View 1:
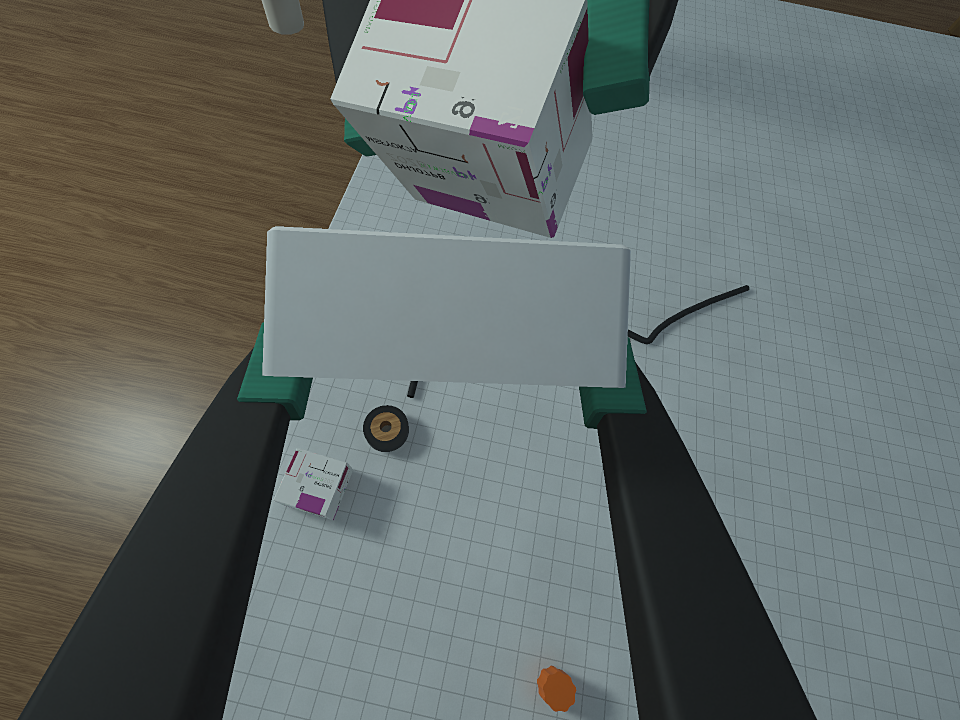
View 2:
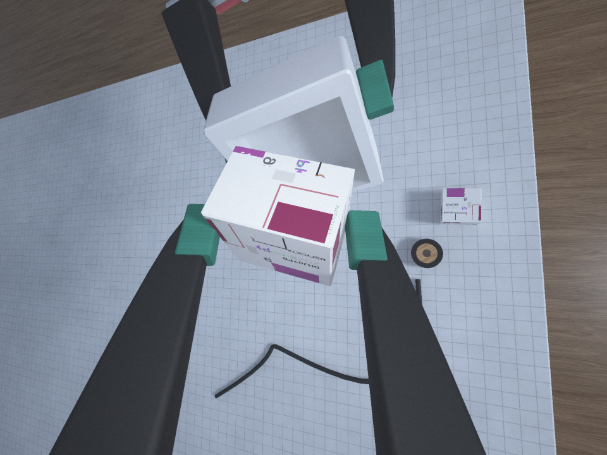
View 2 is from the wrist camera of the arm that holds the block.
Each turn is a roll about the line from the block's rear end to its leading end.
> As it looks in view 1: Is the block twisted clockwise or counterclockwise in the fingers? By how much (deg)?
Clockwise, 9°
